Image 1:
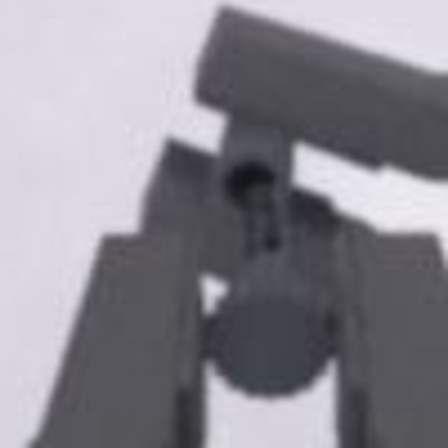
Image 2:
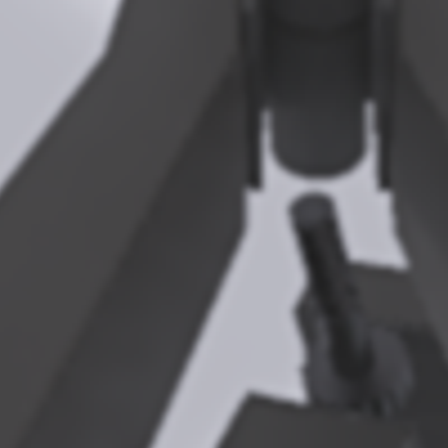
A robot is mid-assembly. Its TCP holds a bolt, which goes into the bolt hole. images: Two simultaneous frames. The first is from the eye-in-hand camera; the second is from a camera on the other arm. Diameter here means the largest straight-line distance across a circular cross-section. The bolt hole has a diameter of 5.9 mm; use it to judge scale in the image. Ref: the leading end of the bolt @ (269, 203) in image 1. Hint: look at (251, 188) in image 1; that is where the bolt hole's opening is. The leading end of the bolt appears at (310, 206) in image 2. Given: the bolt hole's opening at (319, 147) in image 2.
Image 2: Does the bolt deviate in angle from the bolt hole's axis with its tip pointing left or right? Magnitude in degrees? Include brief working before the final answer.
Tip at (310, 206)
20 mm back along its center line: (347, 342)
If it were straight, that would be at (312, 329)
The difference has a component of 35.5 px right
At about 9.43 px/mm, that's 35.5 / 9.43 = 3.8 mm
Its tail end leans asin(3.8 / 20) = 11° that way, so its tip points left
Answer: 11° left

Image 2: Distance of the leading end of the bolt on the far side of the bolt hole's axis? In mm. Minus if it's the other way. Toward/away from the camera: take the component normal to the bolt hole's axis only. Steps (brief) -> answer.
Image 2: tip at (310, 206), bolt hole at (319, 147)
Image 1: tip at (269, 203), bolt hole at (251, 188)
Let g be the gap along the axis, d the offset away from image 2's camera, and s the offset to the right in image 2
s ≈ -0.9 mm
In image 2 it looks 5.7 mm out along the axis: 0.69 g - 0.72 d = 5.7
In image 1 it looks 2.2 mm across the axis (right is positive): -0.97 d - 0.25 s = 2.2
Solving: g = 6.1 mm, d = -2.0 mm
Answer: -2.0

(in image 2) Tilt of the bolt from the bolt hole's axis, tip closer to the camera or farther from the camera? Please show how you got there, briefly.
Tip at (310, 206)
20 mm back along its center line: (347, 342)
If it were straight, that would be at (312, 329)
The difference has a component of 16.6 px closer to the camera
At about 7.53 px/mm, that's 16.6 / 7.53 = 2.2 mm
Its tail end leans asin(2.2 / 20) = 6° that way, so its tip points farther from the camera
Answer: farther

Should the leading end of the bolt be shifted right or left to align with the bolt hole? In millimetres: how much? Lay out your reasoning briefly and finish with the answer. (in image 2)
Tip at (310, 206), bolt hole at (319, 147)
Gap along the axis ≈ 6.1 mm
Pushed straight in, it lands at (310, 163)
Its miss has a component of 9.1 px left
Scale that way ≈ 10.63 px/mm
Offset = 9.1 / 10.63 = 0.9 mm
Answer: 0.9 mm right

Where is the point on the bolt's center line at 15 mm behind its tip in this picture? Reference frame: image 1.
(270, 277)

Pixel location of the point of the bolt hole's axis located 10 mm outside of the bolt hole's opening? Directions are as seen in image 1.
(247, 214)

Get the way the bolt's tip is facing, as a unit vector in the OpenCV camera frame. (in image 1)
[-0.01, -0.53, 0.85]

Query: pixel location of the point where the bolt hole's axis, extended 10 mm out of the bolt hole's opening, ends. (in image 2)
(319, 216)

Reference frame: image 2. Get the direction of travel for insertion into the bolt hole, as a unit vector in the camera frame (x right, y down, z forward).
[0.00, -0.77, -0.63]

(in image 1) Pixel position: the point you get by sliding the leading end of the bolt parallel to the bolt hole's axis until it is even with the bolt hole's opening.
(271, 188)

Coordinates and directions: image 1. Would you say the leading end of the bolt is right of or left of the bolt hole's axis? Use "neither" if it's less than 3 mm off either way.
neither

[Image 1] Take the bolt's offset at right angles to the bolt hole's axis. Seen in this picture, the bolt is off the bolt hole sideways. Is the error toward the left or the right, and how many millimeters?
Toward the right, 2.2 mm
